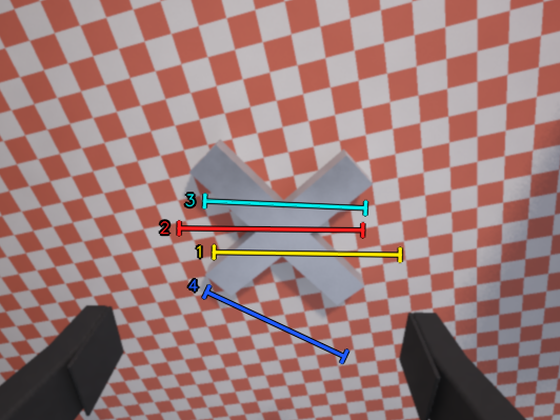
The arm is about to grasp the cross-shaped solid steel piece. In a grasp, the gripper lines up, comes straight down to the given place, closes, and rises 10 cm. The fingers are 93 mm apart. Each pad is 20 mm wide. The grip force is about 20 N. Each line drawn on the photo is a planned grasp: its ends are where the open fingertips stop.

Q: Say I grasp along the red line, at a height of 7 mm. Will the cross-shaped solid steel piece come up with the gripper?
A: Yes
